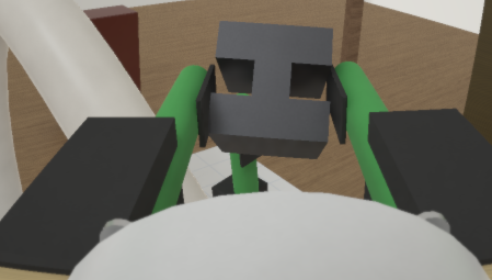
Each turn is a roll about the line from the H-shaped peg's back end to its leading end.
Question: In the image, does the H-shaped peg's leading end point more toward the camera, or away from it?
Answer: away
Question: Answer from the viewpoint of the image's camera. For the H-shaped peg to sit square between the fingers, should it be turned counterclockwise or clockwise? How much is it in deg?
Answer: 6 degrees counterclockwise
